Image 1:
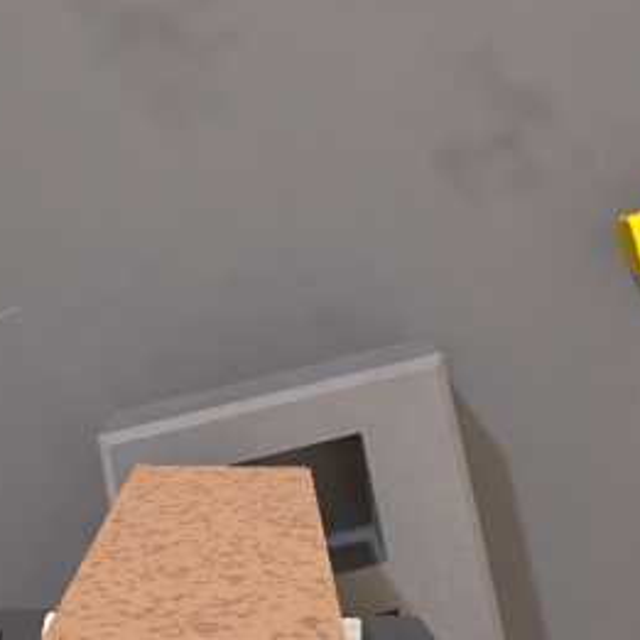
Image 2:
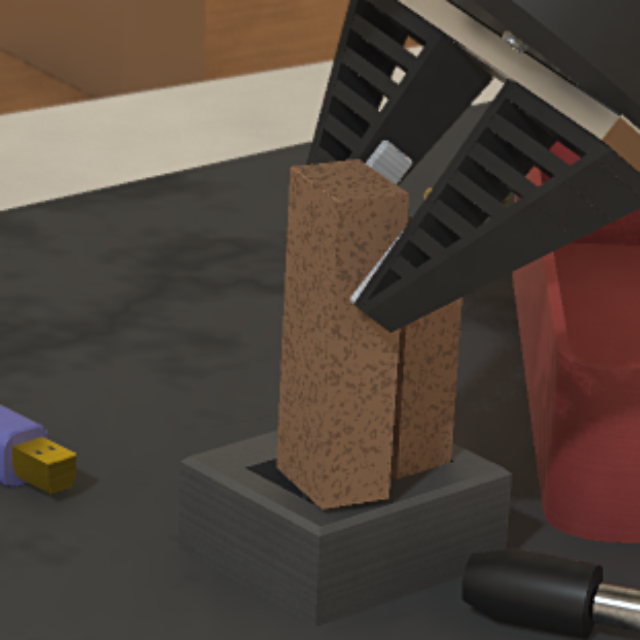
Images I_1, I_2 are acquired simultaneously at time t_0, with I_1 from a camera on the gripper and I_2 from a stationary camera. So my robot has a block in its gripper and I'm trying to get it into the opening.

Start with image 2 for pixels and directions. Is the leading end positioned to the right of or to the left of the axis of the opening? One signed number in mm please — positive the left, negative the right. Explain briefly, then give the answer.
Leading end at [331, 483], opening at [310, 476]
Gap along the axis ≈ 1.8 mm
Pushed straight in, it lands at [331, 491]
Its miss has a component of 22.1 px to the right
Scale that way ≈ 5.11 px/mm
Offset = 22.1 / 5.11 = 4.3 mm
Answer: -4.3

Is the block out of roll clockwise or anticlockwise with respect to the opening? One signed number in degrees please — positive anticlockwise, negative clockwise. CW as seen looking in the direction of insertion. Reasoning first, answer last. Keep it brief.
Across its leading end, its midline runs from [298, 488] to [365, 478]
Matched to the opening, that would run from [303, 492] to [359, 474]
So it's rolled about 15° clockwise
Answer: -15

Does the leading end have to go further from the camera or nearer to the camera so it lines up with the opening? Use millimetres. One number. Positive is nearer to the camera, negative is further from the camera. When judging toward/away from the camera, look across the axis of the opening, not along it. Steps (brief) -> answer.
Image 2: leading end at [331, 483], opening at [310, 476]
Image 1: leading end at [219, 529], opening at [287, 519]
Let g be the gap along the axis, d the offset away from image 2's camera, and s the offset to the right in image 2
s ≈ 4.3 mm
In image 2 it looks -1.1 mm out along the axis: 0.91 g + 0.41 d = -1.1
In image 1 it looks -8.0 mm across the axis (right is positive): 0.78 d - 0.62 s = -8.0
Solving: g = 1.9 mm, d = -6.8 mm
Answer: -6.8

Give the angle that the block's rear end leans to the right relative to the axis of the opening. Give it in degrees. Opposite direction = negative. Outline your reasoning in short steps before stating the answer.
Leading end at [331, 483]
50 mm back along its center line: [345, 239]
If it were straight, that would be at [343, 238]
The difference has a component of 2.0 px to the right
At about 5.35 px/mm, that's 2.0 / 5.35 = 0.4 mm
Its rear end leans asin(0.4 / 50) = 0° that way
Answer: 0
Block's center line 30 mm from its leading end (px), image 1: [208, 613]
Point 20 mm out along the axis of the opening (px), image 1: [294, 566]
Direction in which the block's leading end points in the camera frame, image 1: [-0.11, 0.15, 0.98]
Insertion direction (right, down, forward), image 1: [-0.13, 0.15, 0.98]
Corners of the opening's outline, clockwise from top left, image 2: [244, 467], [304, 449], [376, 486], [315, 505]
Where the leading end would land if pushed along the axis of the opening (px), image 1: [219, 525]

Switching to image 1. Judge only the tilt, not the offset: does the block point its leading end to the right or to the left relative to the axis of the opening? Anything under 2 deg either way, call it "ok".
ok
